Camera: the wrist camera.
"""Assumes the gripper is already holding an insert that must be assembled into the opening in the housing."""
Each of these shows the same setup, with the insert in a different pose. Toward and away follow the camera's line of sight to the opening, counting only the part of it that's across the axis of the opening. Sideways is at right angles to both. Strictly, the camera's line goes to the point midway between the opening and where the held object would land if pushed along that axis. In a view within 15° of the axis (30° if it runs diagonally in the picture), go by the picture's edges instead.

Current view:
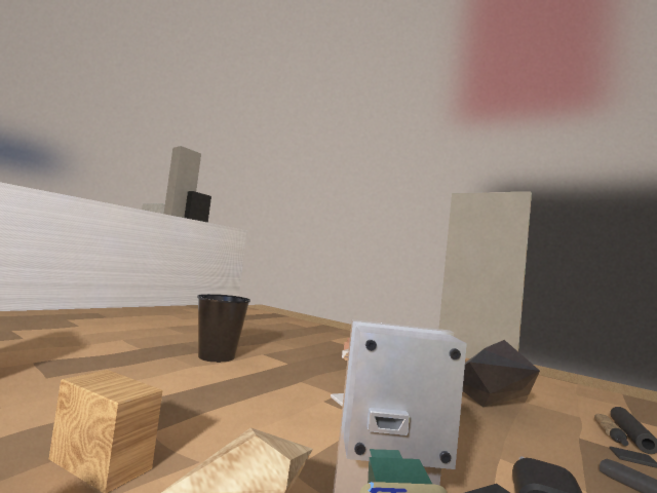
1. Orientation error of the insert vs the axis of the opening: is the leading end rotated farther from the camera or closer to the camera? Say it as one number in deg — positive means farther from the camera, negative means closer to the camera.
0

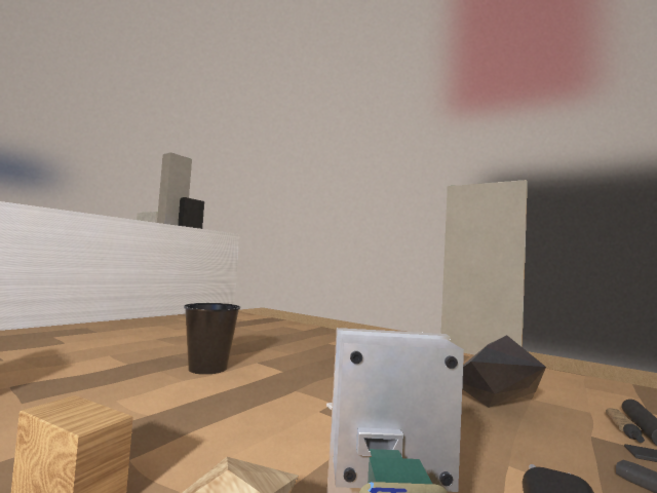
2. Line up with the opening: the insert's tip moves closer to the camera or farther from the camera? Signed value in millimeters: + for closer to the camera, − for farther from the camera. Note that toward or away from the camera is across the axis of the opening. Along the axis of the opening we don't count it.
0
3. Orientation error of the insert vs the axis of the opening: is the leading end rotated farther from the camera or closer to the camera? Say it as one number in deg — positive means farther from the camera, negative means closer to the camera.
0

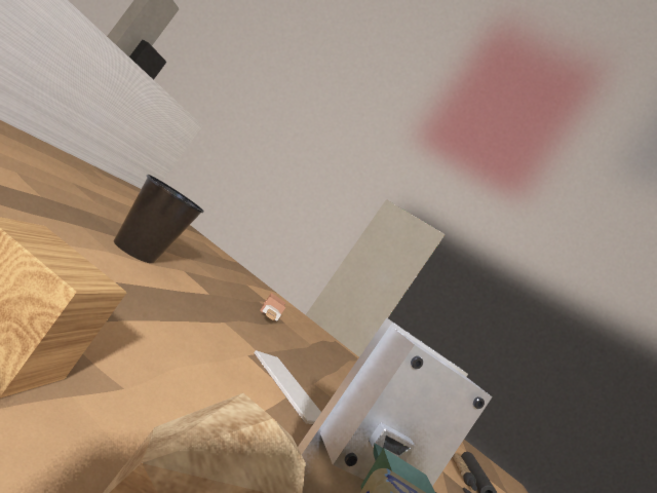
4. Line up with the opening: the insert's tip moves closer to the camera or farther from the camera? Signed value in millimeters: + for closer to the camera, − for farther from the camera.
-7
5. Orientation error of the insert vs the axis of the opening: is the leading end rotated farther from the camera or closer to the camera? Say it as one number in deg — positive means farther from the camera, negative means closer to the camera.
18

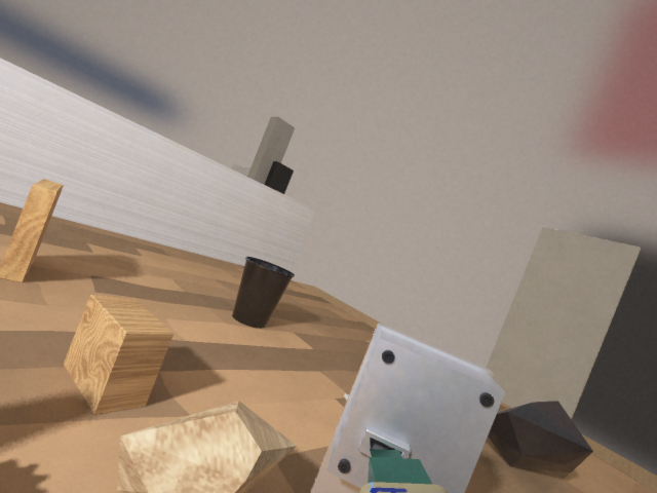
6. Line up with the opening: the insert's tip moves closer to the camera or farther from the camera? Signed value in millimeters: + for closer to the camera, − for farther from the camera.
0
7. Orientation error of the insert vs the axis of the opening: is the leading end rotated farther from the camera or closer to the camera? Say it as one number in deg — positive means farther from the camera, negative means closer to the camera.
0

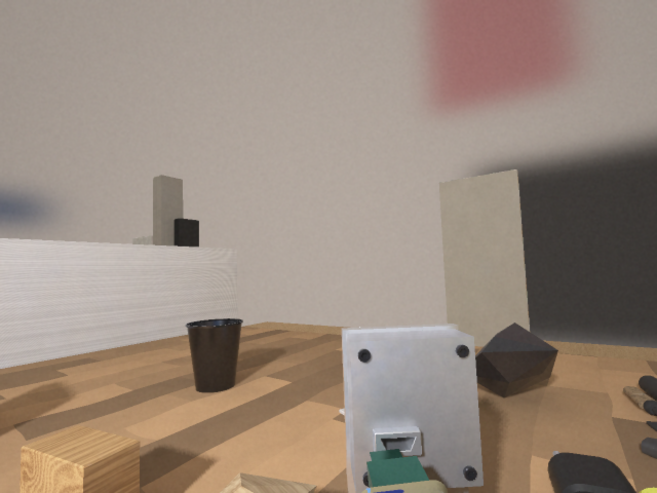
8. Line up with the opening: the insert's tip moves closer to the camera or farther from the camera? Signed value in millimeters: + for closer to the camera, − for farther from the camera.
1
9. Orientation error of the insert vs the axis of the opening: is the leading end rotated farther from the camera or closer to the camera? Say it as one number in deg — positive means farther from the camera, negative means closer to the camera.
-1

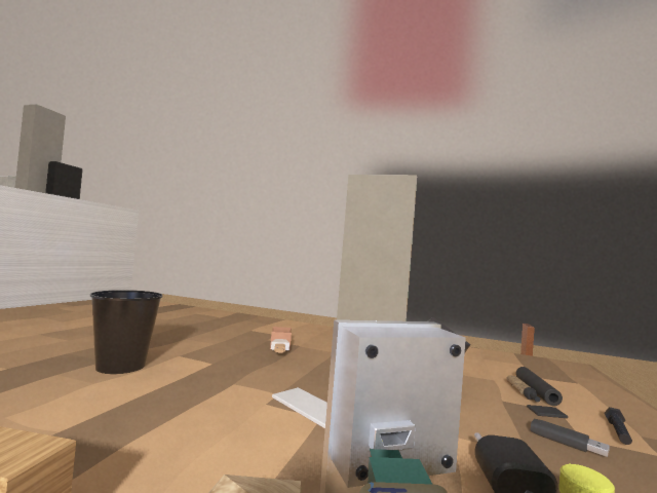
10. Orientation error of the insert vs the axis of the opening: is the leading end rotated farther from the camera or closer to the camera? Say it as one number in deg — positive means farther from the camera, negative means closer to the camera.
13
